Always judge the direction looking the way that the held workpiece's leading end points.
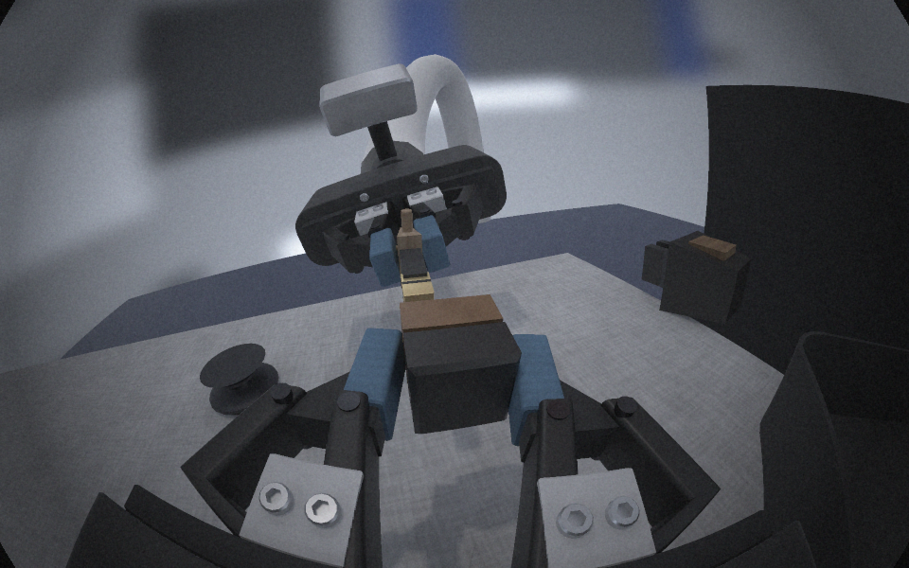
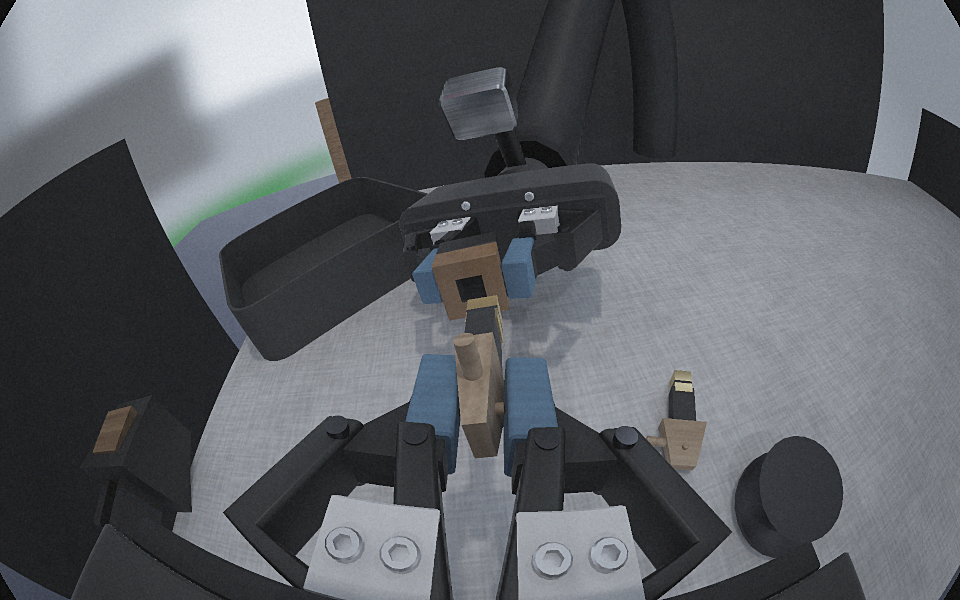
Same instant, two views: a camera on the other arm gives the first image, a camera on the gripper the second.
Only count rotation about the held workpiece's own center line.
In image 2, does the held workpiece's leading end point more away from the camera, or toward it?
Away

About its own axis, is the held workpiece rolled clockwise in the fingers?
No
